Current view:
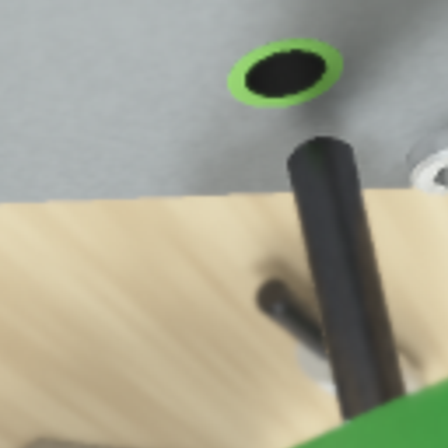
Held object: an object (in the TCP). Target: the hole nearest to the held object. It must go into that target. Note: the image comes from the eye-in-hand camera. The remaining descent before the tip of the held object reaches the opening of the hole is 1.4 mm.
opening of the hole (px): [285, 73]
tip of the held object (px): [317, 148]
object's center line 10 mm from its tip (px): [352, 305]
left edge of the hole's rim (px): [244, 83]
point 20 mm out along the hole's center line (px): [357, 409]
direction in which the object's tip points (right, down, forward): [-0.20, -0.96, 0.22]
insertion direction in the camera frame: [-0.19, -0.95, 0.26]
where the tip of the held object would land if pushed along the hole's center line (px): [313, 127]

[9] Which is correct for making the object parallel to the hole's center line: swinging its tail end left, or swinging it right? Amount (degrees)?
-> 0 degrees

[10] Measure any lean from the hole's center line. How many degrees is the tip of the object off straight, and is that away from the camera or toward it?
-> 2°, toward the camera

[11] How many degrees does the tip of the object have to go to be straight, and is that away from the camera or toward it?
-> 2°, away from the camera

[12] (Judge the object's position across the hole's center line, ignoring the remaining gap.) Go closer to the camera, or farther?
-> Closer.

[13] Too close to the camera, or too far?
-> Too far.
